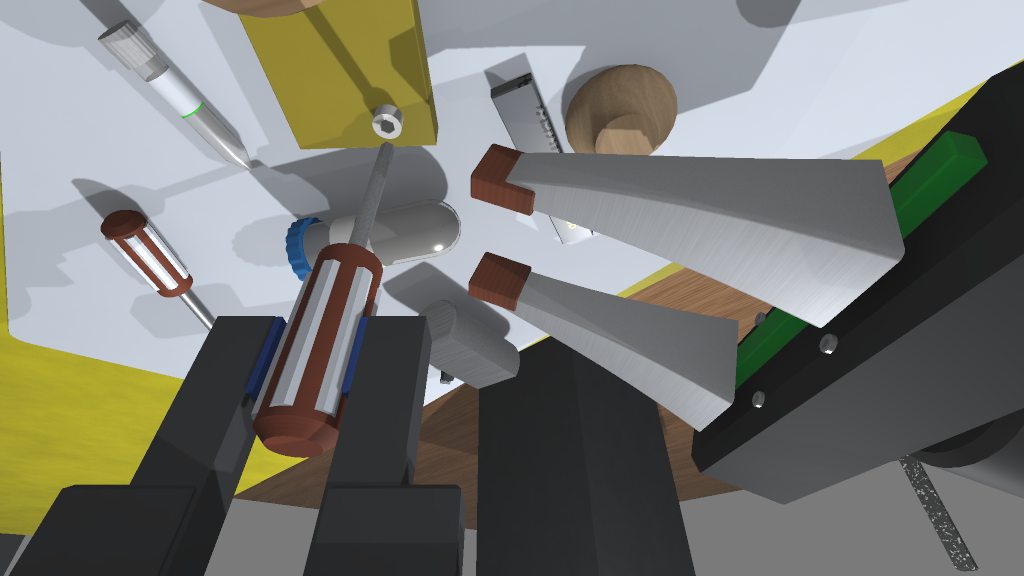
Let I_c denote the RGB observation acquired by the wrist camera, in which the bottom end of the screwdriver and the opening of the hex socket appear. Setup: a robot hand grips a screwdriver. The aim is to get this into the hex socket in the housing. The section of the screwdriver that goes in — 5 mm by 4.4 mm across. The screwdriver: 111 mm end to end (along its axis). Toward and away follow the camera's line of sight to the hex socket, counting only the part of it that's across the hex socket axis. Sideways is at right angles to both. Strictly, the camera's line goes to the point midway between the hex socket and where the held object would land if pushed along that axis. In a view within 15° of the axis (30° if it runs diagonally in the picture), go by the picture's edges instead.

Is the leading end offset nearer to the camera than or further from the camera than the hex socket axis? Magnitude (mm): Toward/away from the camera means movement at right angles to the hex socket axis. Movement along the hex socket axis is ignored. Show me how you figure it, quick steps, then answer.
Leading end at [388, 147], hex socket at [387, 126]
Gap along the axis ≈ 6.4 mm
Pushed straight in, it lands at [390, 136]
Its miss has a component of 8.4 px further from the camera
Scale that way ≈ 2.26 px/mm
Offset = 8.4 / 2.26 = 3.7 mm
Answer: Further, 3.7 mm

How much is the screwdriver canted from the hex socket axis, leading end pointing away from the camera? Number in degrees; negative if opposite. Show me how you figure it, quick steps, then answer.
If it were straight, the screwdriver would be seen about 38° from end-on
It's seen about 35° from end-on
Its back end leans 38 - 35 = 3° nearer to the camera, so its leading end points further from the camera
Answer: 3

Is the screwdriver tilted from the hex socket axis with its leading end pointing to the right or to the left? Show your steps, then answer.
Leading end at [388, 147]
50 mm back along its center line: [358, 242]
If it were straight, that would be at [365, 250]
The difference has a component of 8.6 px to the left
At about 3.58 px/mm, that's 8.6 / 3.58 = 2.4 mm
Its back end leans asin(2.4 / 50) = 3° that way, so its leading end points to the right
Answer: Right
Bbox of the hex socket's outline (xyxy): [379, 120, 394, 133]
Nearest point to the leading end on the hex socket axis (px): [384, 137]
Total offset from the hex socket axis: 4.2 mm
